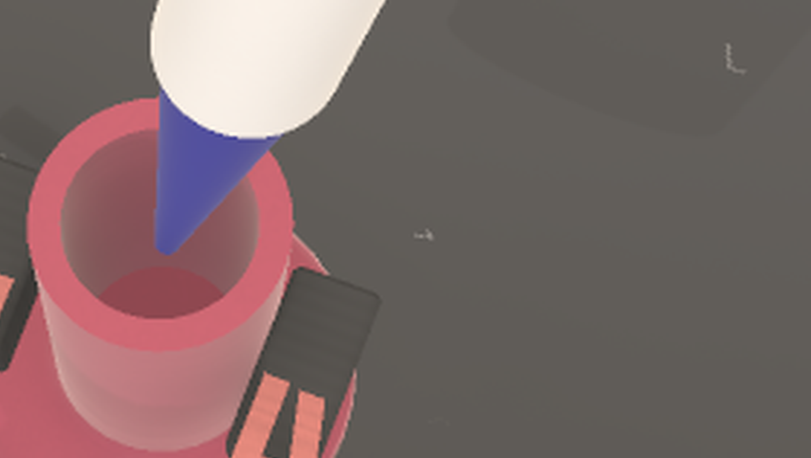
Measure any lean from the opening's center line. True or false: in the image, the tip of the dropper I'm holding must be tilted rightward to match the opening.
True
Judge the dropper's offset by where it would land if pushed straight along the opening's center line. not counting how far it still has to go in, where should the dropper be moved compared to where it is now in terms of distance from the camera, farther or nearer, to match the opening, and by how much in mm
farther, 2 mm
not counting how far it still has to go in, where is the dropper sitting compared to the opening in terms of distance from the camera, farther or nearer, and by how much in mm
nearer, 2 mm
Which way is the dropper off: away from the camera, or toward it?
toward
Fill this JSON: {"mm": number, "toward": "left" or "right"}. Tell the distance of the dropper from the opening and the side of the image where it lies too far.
{"mm": 1, "toward": "right"}
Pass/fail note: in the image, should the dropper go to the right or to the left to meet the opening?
To the left
